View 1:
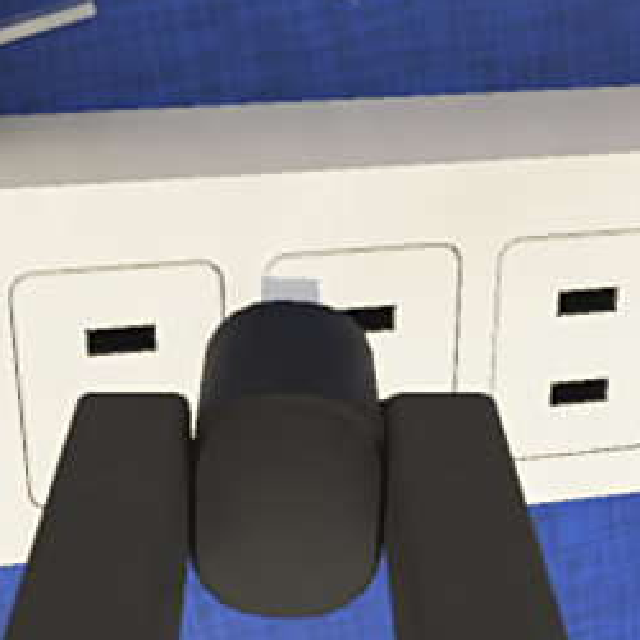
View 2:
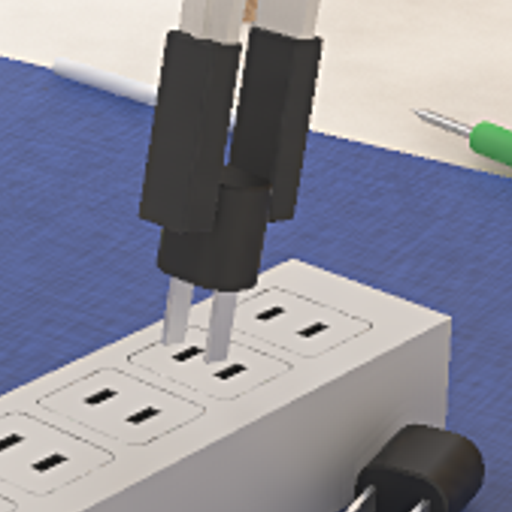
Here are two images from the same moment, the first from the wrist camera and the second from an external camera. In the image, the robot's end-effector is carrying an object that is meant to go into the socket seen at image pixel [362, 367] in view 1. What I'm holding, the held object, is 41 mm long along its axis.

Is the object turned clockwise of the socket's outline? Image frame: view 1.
Yes.
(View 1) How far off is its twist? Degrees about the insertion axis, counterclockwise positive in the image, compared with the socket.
-2
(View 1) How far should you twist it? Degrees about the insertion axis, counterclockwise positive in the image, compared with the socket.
+2
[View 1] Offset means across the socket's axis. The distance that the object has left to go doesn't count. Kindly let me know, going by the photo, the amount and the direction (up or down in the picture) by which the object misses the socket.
Up, 10 mm
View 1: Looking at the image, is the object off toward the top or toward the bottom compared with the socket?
It's off toward the top of the image.
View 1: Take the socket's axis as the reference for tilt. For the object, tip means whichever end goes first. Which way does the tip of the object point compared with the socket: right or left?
Right
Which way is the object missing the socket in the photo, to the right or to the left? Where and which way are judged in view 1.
It's missing it to the left.
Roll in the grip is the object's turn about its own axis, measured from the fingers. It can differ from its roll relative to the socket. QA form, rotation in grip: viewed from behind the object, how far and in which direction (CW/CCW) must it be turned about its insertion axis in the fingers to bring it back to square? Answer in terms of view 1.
2° CCW
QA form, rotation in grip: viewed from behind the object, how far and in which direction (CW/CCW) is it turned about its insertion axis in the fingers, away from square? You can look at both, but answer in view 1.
2° CW
